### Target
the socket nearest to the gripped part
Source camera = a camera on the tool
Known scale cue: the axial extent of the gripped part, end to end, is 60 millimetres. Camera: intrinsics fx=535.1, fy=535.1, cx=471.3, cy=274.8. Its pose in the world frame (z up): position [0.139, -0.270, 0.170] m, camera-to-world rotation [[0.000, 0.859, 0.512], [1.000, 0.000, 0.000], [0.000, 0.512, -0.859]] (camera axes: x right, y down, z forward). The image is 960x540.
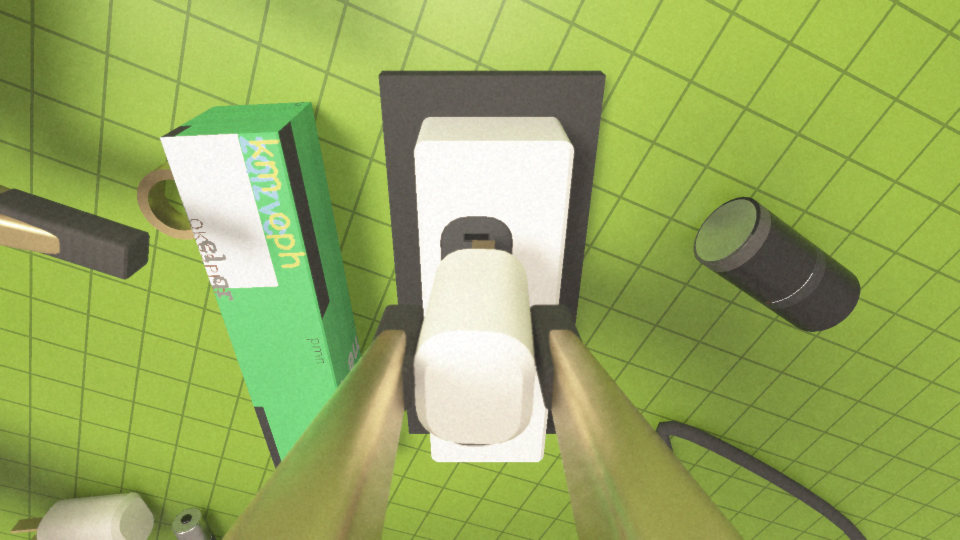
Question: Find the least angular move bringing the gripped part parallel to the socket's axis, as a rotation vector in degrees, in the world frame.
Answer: [-3, 3, 0]
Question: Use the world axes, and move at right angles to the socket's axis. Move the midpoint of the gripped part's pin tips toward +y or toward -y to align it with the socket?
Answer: -y
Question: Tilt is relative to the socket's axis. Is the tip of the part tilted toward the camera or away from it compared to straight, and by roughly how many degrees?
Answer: Away from the camera, 3°
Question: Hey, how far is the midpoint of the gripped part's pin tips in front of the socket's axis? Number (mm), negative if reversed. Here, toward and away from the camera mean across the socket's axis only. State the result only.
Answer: -0.2
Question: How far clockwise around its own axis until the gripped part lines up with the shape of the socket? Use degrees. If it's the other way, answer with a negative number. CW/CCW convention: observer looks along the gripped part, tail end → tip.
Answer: 0
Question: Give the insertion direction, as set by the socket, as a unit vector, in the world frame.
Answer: [0.00, 0.00, -1.00]
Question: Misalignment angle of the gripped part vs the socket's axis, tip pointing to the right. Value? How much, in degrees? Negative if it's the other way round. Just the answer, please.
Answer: 3
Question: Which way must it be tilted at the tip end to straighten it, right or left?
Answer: left
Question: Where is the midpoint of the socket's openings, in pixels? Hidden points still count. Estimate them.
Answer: [476, 256]
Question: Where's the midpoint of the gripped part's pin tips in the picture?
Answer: [483, 262]
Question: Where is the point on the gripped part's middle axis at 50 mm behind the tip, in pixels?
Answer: [475, 367]
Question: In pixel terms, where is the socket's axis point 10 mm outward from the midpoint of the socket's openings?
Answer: [476, 274]
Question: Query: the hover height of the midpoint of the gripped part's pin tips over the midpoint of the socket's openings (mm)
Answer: 3.0 mm
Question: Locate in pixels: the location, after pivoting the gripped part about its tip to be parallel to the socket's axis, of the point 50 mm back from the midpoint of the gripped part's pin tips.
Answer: [487, 379]
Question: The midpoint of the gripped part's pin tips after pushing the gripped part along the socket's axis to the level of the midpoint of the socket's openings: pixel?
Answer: [483, 257]
